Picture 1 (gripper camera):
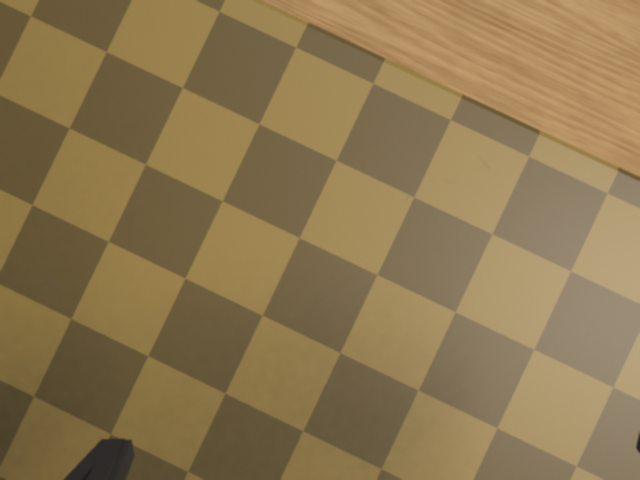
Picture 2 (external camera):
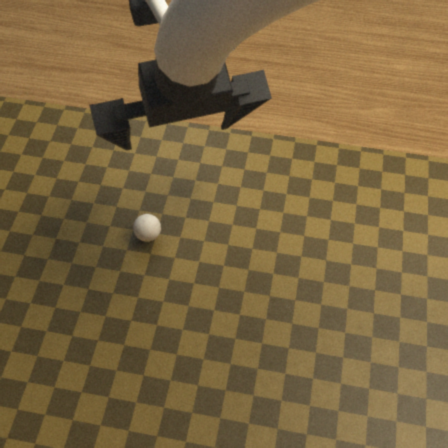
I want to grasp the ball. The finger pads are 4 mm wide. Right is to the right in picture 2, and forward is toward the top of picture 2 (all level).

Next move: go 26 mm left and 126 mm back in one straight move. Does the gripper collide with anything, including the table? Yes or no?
No
